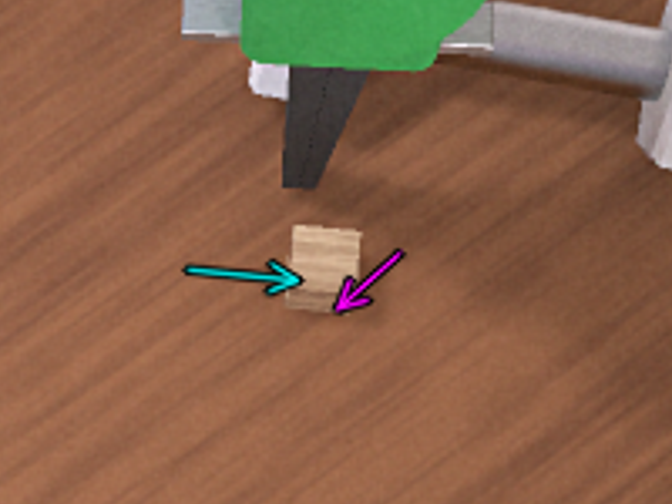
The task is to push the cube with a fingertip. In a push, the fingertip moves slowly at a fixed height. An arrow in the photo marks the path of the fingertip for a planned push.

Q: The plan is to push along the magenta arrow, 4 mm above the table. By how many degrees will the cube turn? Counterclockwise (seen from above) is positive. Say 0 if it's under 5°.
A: -21
